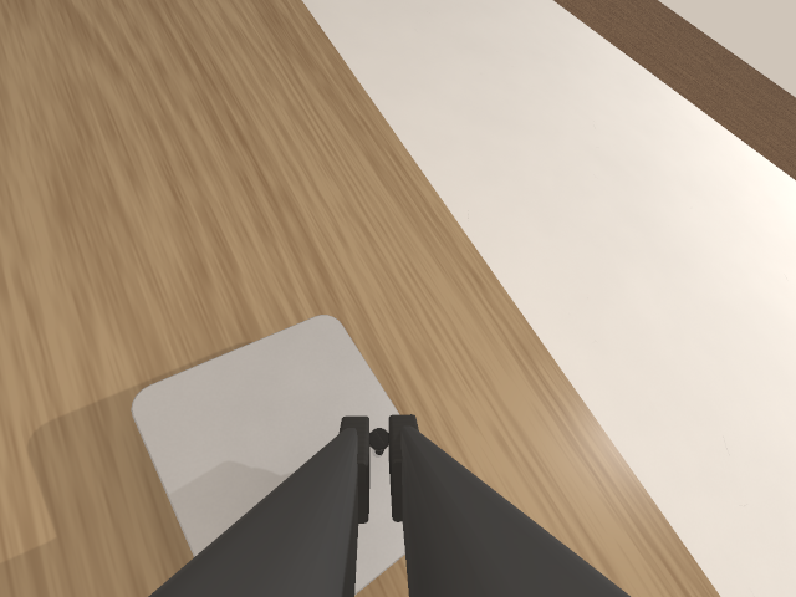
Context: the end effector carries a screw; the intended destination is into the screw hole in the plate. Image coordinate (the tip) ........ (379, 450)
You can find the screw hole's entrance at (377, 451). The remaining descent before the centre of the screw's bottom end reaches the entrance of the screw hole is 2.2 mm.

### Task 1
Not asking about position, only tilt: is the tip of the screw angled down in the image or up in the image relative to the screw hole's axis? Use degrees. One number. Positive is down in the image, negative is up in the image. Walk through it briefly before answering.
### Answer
Tip at (379, 450)
20 mm back along its center line: (379, 440)
If it were straight, that would be at (398, 431)
The difference has a component of 9.6 px down in the image
At about 3.67 px/mm, that's 9.6 / 3.67 = 2.6 mm
Its rear end leans asin(2.6 / 20) = 7° that way, so its tip points up in the image
=> -7
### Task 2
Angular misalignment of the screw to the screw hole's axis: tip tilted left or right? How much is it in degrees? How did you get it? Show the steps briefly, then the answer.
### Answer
Tip at (379, 450)
20 mm back along its center line: (379, 440)
If it were straight, that would be at (398, 431)
The difference has a component of 18.0 px left
At about 3.55 px/mm, that's 18.0 / 3.55 = 5.1 mm
Its rear end leans asin(5.1 / 20) = 15° that way, so its tip points right
=> Right, 15°
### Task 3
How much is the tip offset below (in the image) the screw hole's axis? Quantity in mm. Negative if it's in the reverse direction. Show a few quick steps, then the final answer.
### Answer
Tip at (379, 450), screw hole at (377, 451)
Gap along the axis ≈ 2.2 mm
Pushed straight in, it lands at (377, 452)
Its miss has a component of 0.2 px down in the image
Scale that way ≈ 3.24 px/mm
Offset = 0.2 / 3.24 = 0.1 mm
=> +0.1
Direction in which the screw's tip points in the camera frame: [-0.04, 0.42, 0.91]
